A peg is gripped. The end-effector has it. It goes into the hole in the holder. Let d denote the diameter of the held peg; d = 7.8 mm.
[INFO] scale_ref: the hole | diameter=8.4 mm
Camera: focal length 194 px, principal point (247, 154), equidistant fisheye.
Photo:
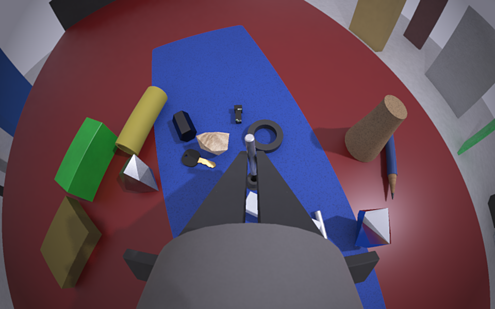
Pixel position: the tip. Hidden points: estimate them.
(254, 172)
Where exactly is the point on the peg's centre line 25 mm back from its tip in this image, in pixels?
(252, 161)
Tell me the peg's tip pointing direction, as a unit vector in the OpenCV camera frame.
[0.09, 0.51, 0.86]
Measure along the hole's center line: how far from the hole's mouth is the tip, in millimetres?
Unclear at this size: roughly 0 to 20 mm. A closer look would settle it.
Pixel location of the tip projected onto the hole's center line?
(254, 176)
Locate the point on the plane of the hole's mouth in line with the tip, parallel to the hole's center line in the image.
(254, 174)
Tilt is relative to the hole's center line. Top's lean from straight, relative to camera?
6° away from the camera.
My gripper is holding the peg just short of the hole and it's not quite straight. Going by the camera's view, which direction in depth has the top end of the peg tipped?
Away from the camera
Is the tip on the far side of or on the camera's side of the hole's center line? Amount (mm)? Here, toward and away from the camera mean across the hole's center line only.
4.6 mm to the far side
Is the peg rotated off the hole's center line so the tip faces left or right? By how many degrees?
4 degrees right
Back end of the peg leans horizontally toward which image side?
Left
